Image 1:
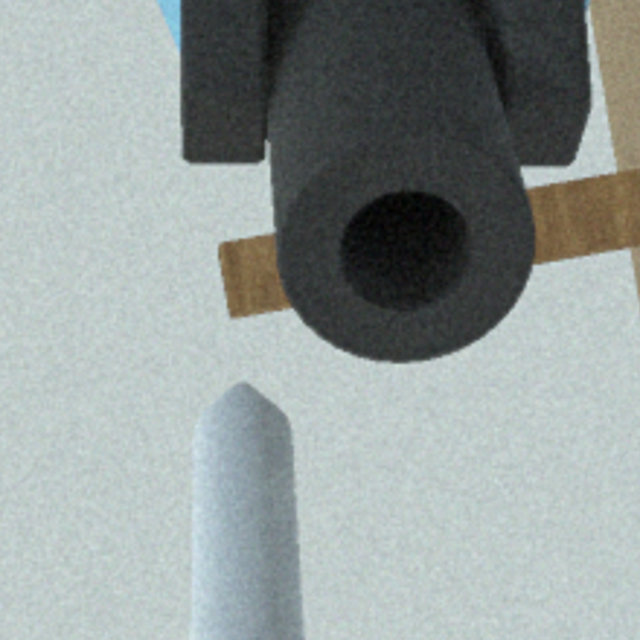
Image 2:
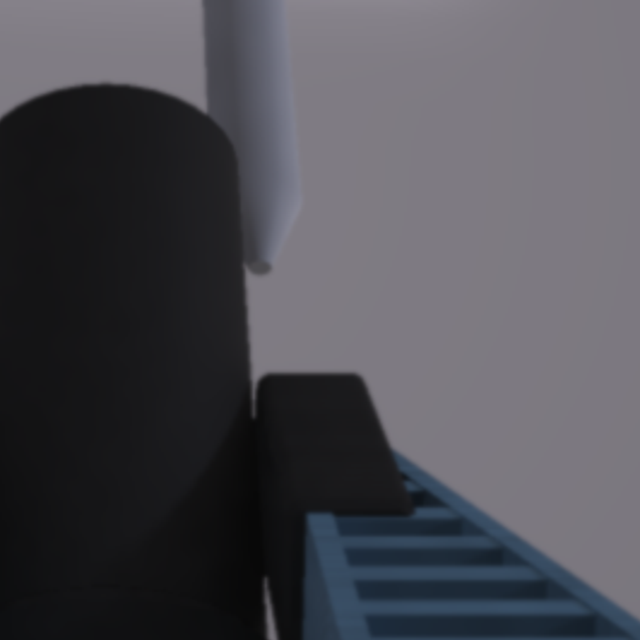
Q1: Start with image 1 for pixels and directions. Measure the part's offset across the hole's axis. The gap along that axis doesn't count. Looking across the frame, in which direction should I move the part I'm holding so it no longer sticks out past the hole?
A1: To the right.
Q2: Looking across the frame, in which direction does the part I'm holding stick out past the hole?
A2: To the left.
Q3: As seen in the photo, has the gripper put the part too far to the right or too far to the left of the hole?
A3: It has put it too far to the left.
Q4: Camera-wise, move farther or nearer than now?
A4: Nearer
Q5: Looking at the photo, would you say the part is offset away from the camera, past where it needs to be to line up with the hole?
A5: Yes
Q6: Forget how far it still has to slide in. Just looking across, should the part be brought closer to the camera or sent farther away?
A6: closer
